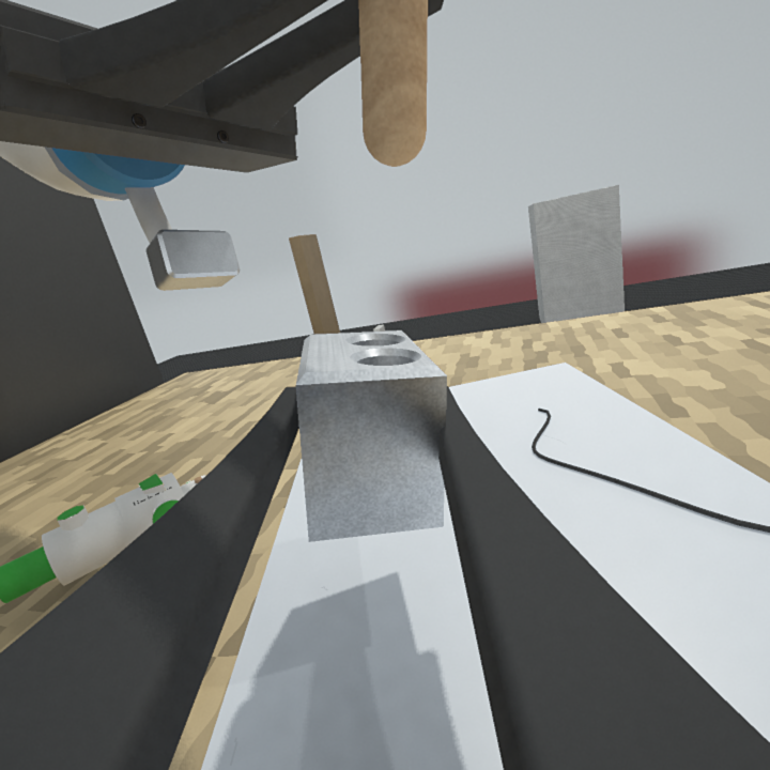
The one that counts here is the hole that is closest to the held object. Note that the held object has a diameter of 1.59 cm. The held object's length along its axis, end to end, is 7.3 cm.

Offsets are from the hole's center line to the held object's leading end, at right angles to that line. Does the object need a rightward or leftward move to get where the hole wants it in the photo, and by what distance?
Leftward, 3 mm
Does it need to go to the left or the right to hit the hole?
left
